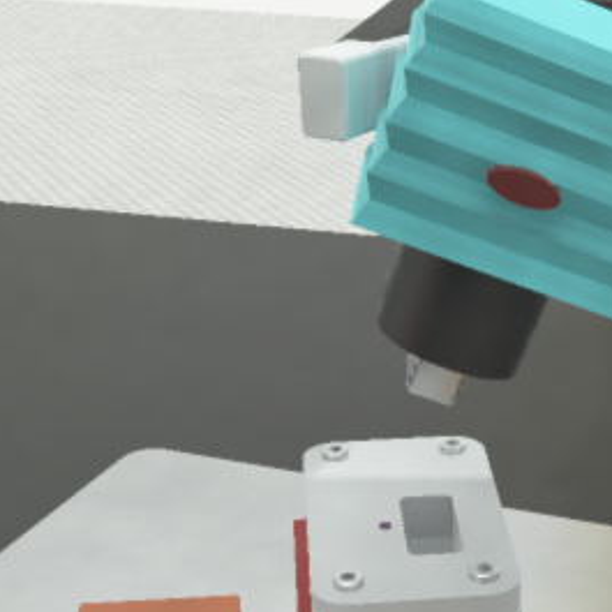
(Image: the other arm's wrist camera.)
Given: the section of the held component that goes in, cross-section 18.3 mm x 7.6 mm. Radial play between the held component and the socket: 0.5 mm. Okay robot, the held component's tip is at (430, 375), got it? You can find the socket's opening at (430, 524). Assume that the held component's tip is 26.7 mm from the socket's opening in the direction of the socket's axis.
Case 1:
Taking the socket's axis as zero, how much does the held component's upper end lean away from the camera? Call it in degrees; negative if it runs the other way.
1
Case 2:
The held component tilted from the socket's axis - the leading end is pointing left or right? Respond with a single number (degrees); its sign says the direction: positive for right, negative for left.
-21
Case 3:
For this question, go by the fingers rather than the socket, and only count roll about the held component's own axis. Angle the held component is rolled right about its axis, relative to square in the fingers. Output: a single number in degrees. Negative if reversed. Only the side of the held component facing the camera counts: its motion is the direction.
30
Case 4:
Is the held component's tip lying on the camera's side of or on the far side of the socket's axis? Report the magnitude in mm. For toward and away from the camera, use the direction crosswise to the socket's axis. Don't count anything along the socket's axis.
camera's side, 3 mm
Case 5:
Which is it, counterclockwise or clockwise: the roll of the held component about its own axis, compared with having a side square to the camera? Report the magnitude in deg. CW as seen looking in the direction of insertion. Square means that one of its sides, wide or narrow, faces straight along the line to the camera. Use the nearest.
counterclockwise, 7°
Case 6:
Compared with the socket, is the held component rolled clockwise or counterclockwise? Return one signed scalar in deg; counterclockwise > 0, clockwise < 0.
-7
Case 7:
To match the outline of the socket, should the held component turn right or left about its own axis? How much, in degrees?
right, 7°
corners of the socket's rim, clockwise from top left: (398, 497), (451, 494), (464, 552), (408, 555)
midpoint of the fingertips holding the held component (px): (509, 120)
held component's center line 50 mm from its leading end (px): (555, 53)
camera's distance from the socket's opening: 25.0 cm
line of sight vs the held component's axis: 69°
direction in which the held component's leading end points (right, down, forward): [-0.36, 0.84, 0.41]
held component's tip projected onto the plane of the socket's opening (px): (432, 533)
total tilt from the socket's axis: 21°
